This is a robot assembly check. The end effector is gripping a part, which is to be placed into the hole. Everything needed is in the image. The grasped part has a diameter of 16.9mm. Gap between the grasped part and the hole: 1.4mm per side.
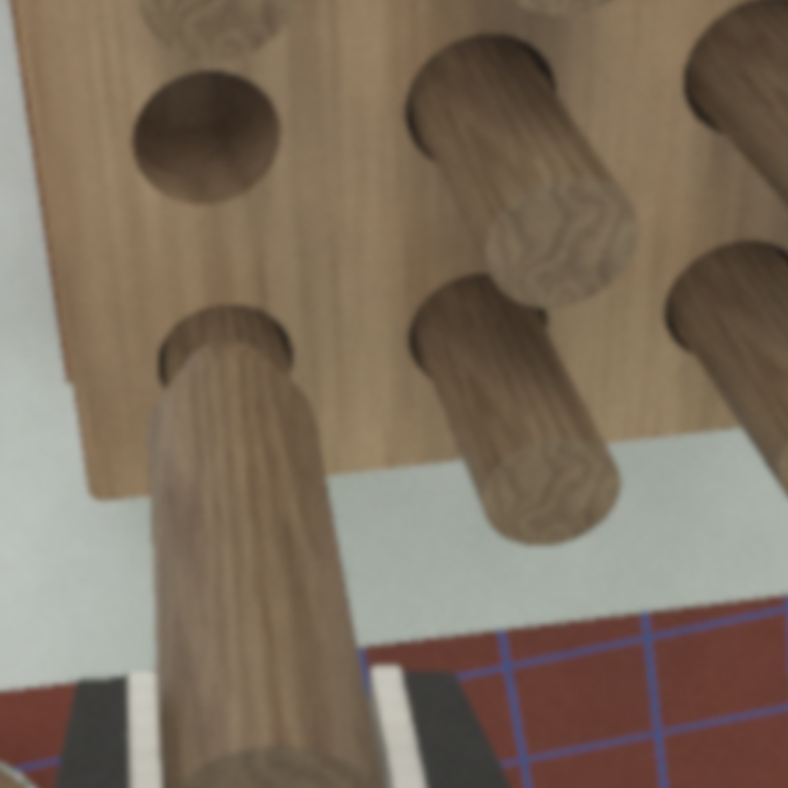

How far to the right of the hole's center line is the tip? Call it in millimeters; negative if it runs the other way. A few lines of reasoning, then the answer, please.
Tip at x=225, y=376, hole at x=206, y=138
Gap along the axis ≈ 52.0 mm
Pushed straight in, it lands at x=178, y=155
Its miss has a component of 30.6 px to the left
Scale that way ≈ 7.63 px/mm
Offset = 30.6 / 7.63 = 4.0 mm
So: -4.0
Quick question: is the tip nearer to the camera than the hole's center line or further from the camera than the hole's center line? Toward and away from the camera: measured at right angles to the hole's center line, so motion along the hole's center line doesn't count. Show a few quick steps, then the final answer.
Tip at x=225, y=376, hole at x=206, y=138
Gap along the axis ≈ 52.0 mm
Pushed straight in, it lands at x=178, y=155
Its miss has a component of 9.5 px further from the camera
Scale that way ≈ 6.75 px/mm
Offset = 9.5 / 6.75 = 1.4 mm
So: Further
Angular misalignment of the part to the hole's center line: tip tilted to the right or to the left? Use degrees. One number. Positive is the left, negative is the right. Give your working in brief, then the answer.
Tip at x=225, y=376
50 mm back along its center line: x=263, y=722
If it were straight, that would be at x=299, y=728
The difference has a component of 33.6 px to the left
At about 12.54 px/mm, that's 33.6 / 12.54 = 2.7 mm
Its tail end leans asin(2.7 / 50) = 3° that way, so its tip points to the right
So: -3
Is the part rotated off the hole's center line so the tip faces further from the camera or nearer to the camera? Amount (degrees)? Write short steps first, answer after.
Tip at x=225, y=376
50 mm back along its center line: x=263, y=722
If it were straight, that would be at x=299, y=728
The difference has a component of 11.6 px nearer to the camera
At about 8.86 px/mm, that's 11.6 / 8.86 = 1.3 mm
Its tail end leans asin(1.3 / 50) = 1° that way, so its tip points further from the camera
So: Further, 1 degree
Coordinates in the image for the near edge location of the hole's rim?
x=191, y=72
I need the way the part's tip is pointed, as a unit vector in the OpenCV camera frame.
[0.05, -0.52, 0.85]
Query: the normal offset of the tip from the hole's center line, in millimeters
4.3 mm
